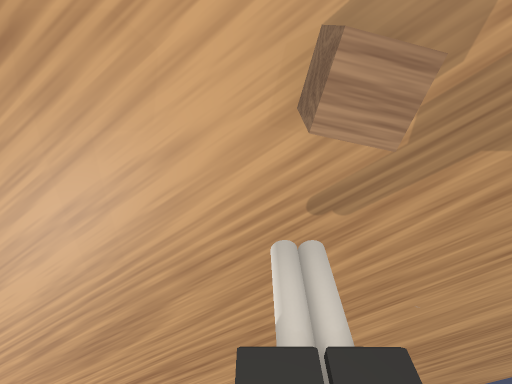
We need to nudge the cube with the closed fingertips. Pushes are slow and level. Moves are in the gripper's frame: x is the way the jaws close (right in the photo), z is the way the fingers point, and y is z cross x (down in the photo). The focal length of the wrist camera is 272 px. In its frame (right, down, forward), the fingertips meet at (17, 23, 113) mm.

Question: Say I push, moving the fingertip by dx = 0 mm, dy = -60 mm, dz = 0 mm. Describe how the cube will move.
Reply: It slides, and turns clockwise by about 25° (seen from above).

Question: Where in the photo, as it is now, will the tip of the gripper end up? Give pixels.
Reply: (314, 97)

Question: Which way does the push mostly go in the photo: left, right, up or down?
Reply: up

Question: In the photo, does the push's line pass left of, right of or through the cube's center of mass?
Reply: Left of it
